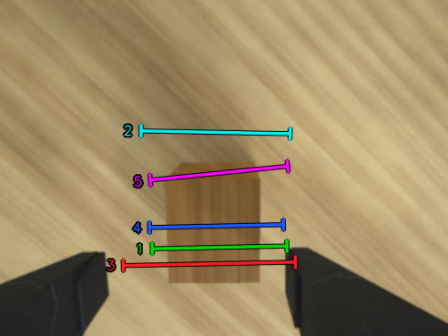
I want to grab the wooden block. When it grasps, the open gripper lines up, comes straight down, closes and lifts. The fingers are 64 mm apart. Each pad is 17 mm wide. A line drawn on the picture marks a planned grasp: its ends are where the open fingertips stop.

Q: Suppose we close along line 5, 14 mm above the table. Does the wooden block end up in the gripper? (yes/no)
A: yes
